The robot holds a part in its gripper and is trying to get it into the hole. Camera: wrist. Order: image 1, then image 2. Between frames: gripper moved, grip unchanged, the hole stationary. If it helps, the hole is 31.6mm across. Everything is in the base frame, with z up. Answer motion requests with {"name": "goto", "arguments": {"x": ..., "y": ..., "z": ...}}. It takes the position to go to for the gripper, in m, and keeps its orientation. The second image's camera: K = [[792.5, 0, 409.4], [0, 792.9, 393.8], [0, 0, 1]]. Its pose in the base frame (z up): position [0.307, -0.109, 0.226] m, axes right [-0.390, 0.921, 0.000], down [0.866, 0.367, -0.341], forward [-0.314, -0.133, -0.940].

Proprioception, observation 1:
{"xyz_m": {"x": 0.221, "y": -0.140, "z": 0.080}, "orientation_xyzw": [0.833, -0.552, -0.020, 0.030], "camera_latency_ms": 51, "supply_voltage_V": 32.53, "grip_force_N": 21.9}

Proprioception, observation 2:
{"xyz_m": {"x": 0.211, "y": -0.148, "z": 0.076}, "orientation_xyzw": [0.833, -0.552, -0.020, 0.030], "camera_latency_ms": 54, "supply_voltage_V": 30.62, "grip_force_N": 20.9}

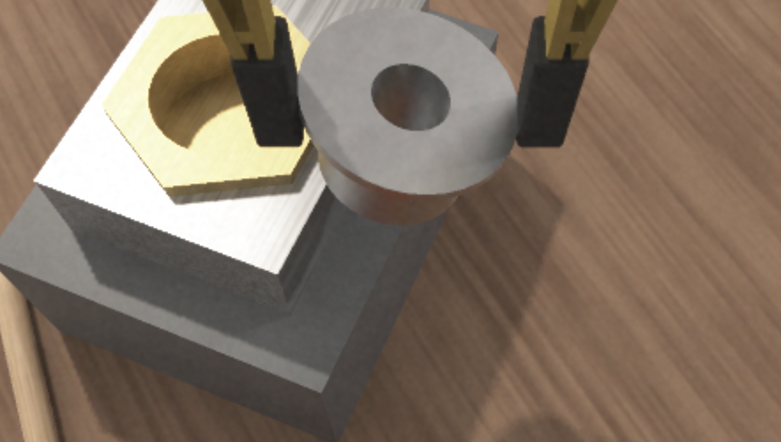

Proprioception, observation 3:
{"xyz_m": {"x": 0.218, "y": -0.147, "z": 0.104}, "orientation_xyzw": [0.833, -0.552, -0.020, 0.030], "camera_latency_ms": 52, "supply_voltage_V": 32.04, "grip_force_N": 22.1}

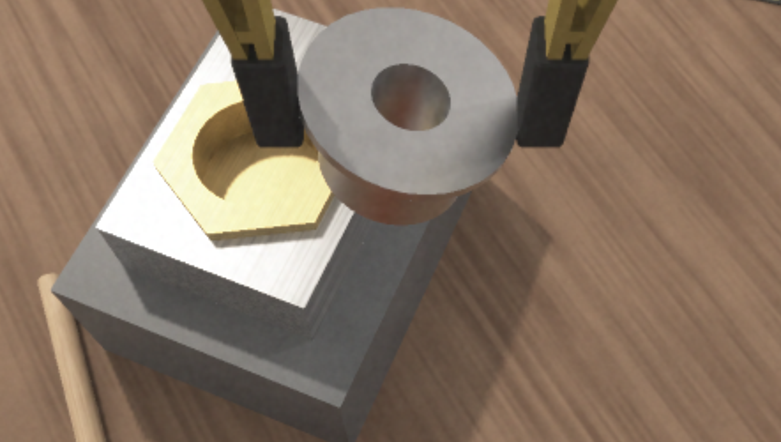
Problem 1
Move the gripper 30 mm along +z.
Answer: {"name": "goto", "arguments": {"x": 0.218, "y": -0.147, "z": 0.134}}

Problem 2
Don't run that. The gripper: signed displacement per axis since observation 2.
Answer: {"x": 0.007, "y": 0.001, "z": 0.028}

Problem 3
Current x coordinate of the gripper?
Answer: 0.218
